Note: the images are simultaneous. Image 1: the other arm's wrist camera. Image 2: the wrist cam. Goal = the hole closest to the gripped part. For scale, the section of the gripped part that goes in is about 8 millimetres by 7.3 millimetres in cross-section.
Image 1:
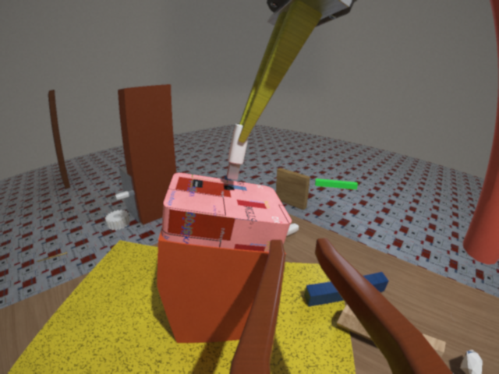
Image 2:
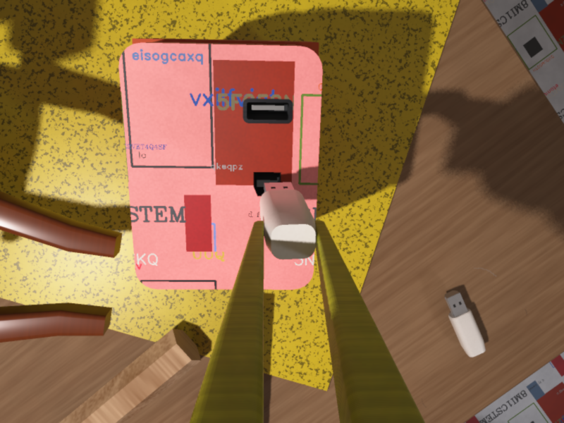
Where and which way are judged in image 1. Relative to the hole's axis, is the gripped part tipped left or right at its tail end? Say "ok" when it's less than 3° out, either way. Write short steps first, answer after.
Tip at [231, 177]
30 mm back along its center line: [240, 136]
If it were straight, that would be at [240, 137]
The difference has a component of 0.6 px left
At about 1.45 px/mm, that's 0.6 / 1.45 = 0.4 mm
Its tail end leans asin(0.4 / 30) = 1° that way, so its tip points right
Final answer: ok
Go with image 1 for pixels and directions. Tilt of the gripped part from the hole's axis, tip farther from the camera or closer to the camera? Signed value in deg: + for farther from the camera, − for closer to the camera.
-4
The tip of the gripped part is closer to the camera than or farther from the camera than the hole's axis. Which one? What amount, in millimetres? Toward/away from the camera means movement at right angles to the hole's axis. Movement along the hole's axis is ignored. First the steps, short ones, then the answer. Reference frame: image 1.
Image 1: tip at [231, 177], hole at [229, 188]
Image 2: tip at [277, 194], hole at [267, 184]
Let g be the gap along the axis, d the offset away from image 1's camera, and s the offset to the right in image 1
s ≈ 0.5 mm
In image 1 it looks 7.6 mm out along the axis: 0.93 g + 0.37 d = 7.6
In image 2 it looks 3.0 mm across the axis (right is positive): 0.98 d - 0.19 s = 3.0
Solving: g = 6.9 mm, d = 3.2 mm
Final answer: 3.2 mm farther
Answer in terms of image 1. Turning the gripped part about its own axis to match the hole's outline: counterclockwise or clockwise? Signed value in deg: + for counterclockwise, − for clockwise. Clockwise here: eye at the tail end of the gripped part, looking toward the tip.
-1
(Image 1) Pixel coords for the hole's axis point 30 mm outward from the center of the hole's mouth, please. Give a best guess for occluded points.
[237, 147]
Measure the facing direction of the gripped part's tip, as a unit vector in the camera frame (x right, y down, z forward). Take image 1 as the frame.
[-0.21, 0.93, 0.29]
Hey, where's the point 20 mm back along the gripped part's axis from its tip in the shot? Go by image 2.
[284, 216]
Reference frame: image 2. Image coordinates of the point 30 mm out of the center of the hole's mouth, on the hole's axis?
[267, 216]
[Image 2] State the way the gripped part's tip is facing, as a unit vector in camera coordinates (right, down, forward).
[-0.10, -0.32, 0.94]
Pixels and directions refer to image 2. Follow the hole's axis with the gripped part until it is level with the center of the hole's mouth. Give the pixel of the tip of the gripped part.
[276, 187]
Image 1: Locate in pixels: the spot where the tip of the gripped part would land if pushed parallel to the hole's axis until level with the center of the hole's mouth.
[230, 186]
